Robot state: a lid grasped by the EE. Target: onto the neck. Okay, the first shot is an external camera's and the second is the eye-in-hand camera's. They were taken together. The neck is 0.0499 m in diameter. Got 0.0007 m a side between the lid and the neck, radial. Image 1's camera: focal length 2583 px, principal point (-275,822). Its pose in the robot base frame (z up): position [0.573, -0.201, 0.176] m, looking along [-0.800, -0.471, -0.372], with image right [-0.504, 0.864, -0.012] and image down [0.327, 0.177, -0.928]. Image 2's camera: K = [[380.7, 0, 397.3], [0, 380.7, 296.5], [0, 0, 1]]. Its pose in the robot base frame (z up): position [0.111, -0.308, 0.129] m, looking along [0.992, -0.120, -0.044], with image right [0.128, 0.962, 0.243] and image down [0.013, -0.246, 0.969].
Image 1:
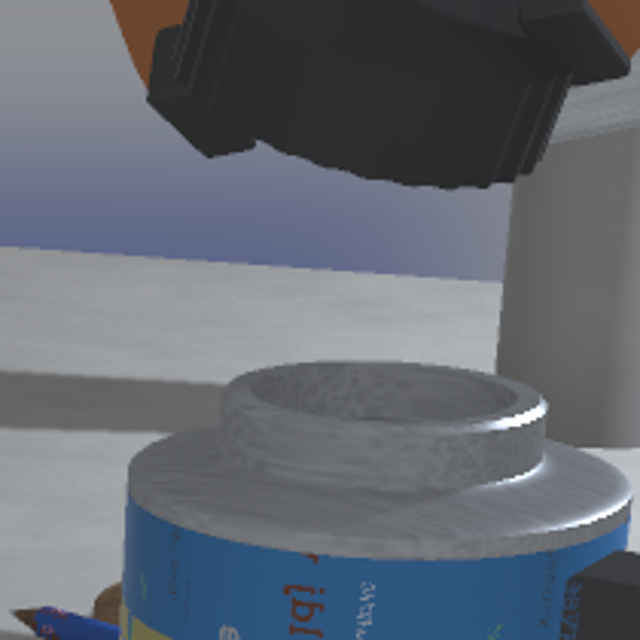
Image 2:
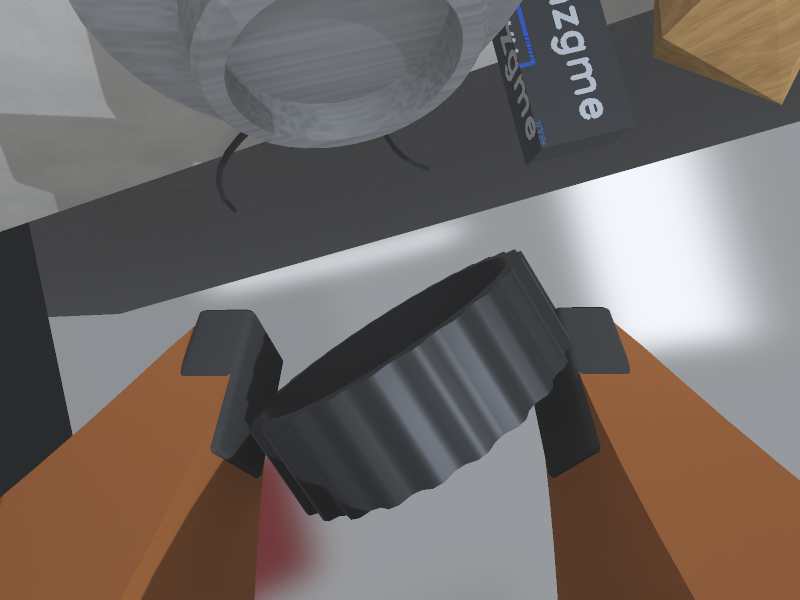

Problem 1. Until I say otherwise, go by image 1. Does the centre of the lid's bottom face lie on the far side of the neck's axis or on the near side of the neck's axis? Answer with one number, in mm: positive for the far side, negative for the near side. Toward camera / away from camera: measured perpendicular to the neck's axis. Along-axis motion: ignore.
-4.3
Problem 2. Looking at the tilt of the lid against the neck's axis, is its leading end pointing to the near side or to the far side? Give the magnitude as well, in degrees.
far side, 14 degrees
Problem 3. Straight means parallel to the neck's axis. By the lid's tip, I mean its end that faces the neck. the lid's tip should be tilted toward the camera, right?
yes
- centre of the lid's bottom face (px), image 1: (356,103)
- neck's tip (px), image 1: (382,392)
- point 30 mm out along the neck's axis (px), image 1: (398,196)
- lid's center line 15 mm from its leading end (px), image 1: (389,6)
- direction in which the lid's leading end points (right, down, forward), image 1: [-0.17, 0.77, 0.61]
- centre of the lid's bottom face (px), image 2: (384,330)
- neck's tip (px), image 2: (349,80)
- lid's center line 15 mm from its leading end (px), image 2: (426,395)
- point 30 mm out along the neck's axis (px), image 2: (390,245)
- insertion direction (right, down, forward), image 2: [-0.24, -0.97, 0.04]
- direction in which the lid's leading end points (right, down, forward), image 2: [-0.53, -0.84, -0.08]
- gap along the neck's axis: 44.2 mm
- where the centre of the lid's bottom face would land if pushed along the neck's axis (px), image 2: (329,108)
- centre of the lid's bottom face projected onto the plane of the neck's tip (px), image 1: (334,396)
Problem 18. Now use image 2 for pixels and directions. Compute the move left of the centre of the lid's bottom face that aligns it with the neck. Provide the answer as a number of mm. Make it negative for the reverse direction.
-4.8
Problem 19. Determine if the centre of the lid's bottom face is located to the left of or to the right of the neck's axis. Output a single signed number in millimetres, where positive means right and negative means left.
-4.8
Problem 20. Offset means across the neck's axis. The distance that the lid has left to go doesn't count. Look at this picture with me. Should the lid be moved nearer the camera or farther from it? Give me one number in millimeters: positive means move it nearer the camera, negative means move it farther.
+6.9 mm
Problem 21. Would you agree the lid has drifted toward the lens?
No
